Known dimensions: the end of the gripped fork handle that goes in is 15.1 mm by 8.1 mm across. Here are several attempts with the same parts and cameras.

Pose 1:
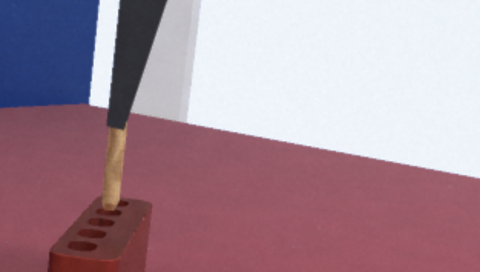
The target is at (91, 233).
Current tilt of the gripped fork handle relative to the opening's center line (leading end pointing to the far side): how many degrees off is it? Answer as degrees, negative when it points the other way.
0.0
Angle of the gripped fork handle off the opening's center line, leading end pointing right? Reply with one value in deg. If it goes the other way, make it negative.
0.0
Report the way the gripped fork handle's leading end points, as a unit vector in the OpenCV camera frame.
[-0.12, 0.97, 0.21]
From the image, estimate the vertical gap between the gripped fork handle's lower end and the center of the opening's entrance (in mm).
13.7 mm

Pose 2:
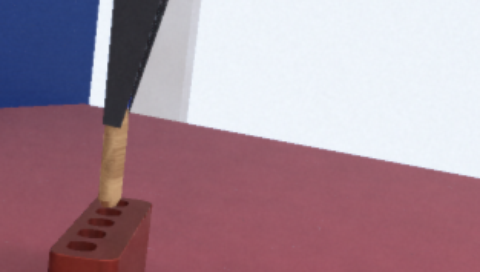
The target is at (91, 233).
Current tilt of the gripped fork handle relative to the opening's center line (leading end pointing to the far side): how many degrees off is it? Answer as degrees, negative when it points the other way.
+4.8
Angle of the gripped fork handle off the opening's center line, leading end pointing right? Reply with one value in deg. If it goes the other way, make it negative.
+0.7
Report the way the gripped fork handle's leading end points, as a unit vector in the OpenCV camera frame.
[-0.11, 0.95, 0.30]
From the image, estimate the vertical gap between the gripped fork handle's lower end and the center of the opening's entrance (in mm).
14.4 mm

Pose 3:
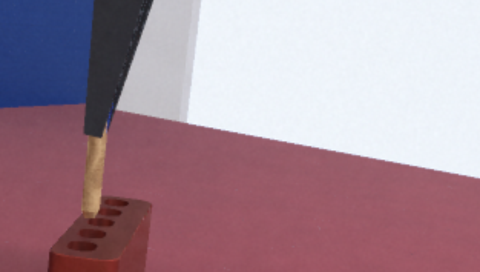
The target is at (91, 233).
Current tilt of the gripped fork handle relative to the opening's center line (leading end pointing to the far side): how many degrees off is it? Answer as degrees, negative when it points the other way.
0.0
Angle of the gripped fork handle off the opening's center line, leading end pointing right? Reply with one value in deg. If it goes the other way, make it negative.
+0.3
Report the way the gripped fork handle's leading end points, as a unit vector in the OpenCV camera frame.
[-0.12, 0.97, 0.22]
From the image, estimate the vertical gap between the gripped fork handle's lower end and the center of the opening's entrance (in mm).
8.4 mm

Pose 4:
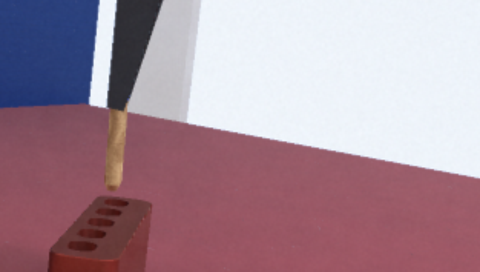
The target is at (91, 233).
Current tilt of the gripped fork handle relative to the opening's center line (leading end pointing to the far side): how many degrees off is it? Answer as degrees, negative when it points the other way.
+6.0
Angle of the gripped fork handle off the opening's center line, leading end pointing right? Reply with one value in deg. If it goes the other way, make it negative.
+1.2
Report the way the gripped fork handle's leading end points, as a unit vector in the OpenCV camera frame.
[-0.11, 0.94, 0.32]
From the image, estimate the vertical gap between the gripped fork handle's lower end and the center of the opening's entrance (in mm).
22.6 mm

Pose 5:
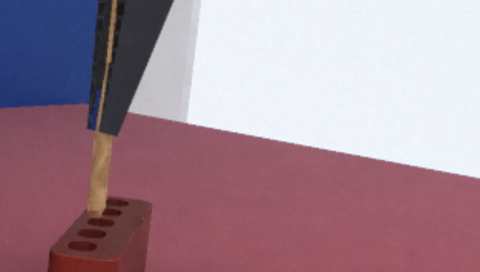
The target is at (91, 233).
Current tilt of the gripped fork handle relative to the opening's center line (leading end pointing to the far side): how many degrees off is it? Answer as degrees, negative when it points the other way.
+0.2
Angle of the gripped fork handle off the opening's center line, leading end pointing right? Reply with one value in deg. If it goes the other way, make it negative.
+0.1
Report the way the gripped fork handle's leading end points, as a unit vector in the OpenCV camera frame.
[-0.12, 0.97, 0.22]
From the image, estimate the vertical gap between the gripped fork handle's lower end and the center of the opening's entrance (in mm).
9.2 mm

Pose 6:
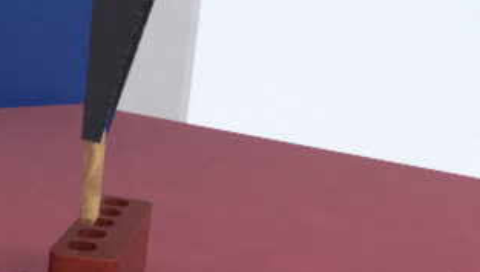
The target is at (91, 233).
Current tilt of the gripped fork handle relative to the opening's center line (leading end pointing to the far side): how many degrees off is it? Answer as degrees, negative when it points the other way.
+2.7
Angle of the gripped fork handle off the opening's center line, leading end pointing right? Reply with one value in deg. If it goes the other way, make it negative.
+0.6
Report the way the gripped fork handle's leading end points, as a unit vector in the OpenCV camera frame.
[-0.11, 0.96, 0.26]
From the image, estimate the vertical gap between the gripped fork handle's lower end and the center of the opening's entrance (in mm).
7.9 mm

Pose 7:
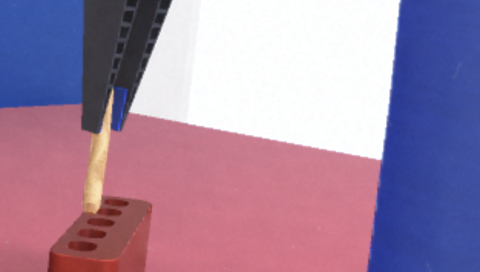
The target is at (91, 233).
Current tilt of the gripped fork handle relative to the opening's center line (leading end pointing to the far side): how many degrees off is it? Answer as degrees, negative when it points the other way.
-19.5
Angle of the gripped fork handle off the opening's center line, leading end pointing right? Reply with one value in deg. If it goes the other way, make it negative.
-2.3
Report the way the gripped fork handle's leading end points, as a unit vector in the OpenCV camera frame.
[-0.13, 0.98, -0.13]
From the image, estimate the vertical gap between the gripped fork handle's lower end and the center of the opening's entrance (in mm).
12.0 mm

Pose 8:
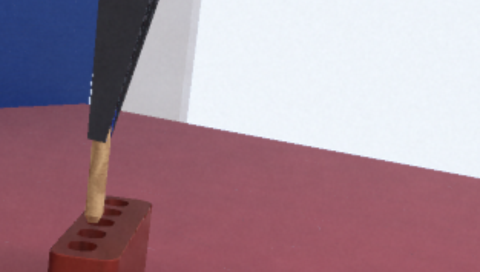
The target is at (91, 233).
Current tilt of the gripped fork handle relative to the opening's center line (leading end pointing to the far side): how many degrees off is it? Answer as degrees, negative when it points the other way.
0.0
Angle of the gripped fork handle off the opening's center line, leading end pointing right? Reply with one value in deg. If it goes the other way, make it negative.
0.0
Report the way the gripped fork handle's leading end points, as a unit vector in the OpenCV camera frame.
[-0.12, 0.97, 0.21]
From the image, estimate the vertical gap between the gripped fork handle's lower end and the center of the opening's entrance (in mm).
6.4 mm
